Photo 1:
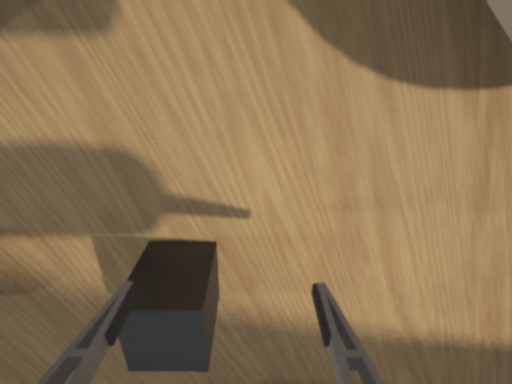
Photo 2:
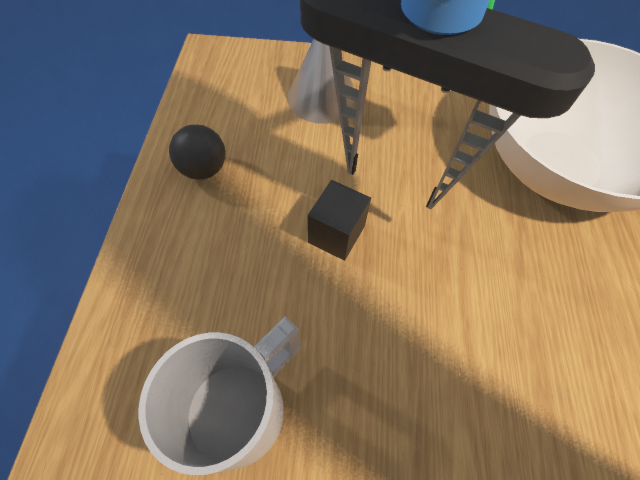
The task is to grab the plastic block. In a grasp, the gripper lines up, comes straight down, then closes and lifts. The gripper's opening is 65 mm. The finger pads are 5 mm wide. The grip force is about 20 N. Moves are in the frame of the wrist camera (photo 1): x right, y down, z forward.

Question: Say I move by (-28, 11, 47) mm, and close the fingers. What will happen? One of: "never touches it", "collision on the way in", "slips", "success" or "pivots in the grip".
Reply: success

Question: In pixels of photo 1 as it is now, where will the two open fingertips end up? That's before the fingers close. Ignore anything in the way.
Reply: (123, 276) and (242, 277)

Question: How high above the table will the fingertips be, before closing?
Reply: 11 mm
